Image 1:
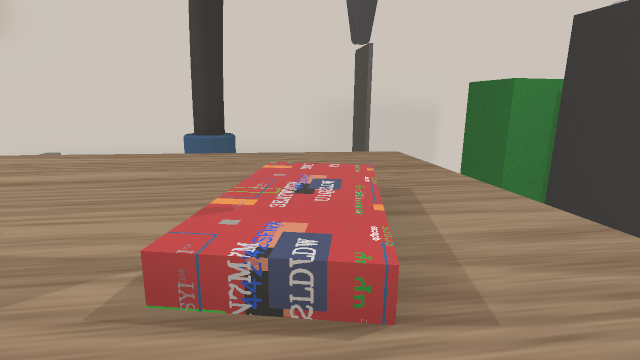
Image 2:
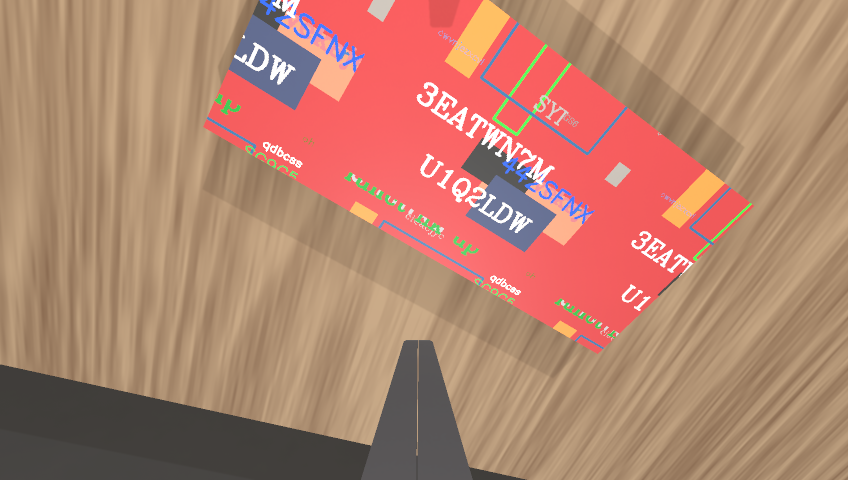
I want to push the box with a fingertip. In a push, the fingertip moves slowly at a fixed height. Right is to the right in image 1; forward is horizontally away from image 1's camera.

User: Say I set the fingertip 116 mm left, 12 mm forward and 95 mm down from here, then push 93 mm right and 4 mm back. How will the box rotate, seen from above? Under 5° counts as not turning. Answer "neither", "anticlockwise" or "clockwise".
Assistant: anticlockwise
